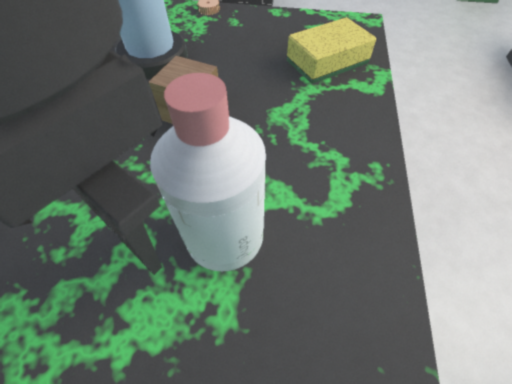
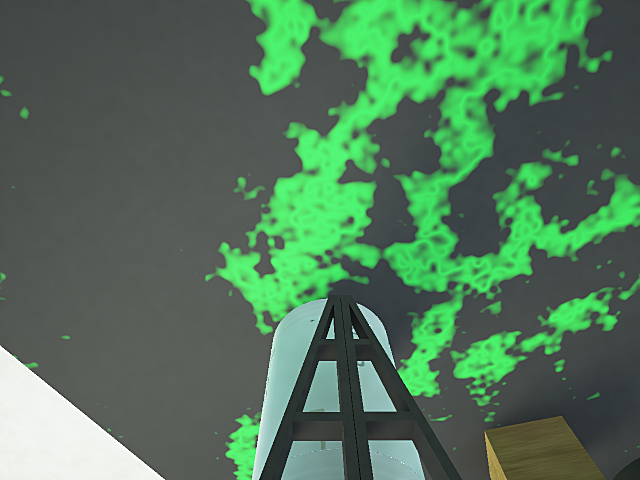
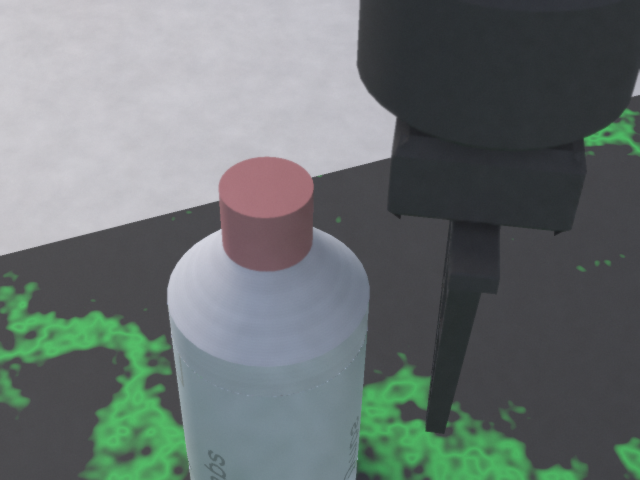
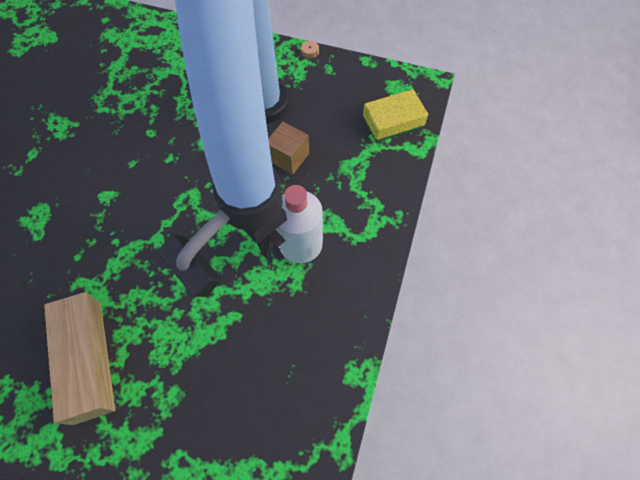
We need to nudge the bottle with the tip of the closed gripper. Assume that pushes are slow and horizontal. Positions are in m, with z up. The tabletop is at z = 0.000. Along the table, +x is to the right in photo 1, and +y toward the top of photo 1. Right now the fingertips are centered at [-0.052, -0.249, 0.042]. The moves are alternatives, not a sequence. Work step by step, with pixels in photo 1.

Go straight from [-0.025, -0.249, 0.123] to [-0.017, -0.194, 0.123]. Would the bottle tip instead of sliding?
Center of mass: [216, 195]
Path: [164, 199] to [196, 113]
The push is 0.123 m up, and the edge of the base is 0.033 m past the center of mass.
Tipping takes table friction over about 0.3, and most tables have more.
Answer: Yes.

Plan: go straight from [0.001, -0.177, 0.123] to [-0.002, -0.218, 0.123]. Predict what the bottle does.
Center of mass: [216, 195]
Path: [232, 91] to [223, 144]
The push is 0.123 m up, and the edge of the base is 0.033 m past the center of mass.
Tipping takes table friction over about 0.3, and most tables have more.
Answer: It starts to tip over.
